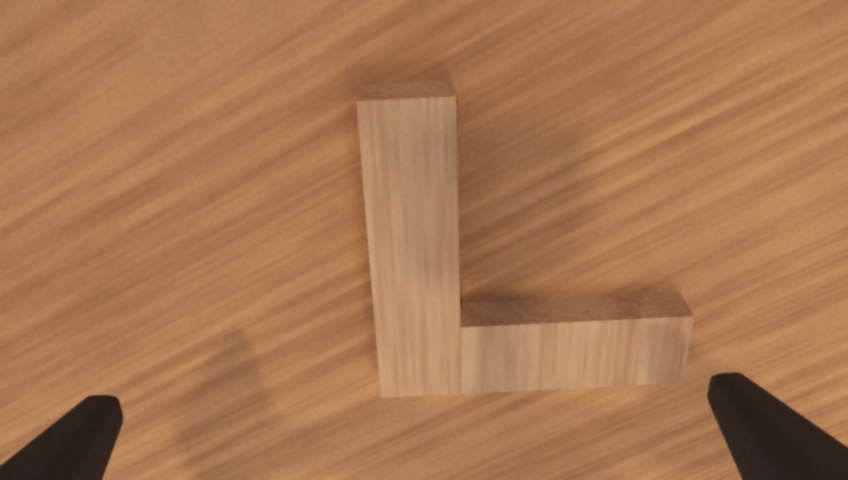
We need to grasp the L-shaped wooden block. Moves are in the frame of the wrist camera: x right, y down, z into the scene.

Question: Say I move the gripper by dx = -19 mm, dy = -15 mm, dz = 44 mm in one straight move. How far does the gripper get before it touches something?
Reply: All the way

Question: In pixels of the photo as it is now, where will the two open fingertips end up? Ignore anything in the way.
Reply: [109, 304] and [560, 289]
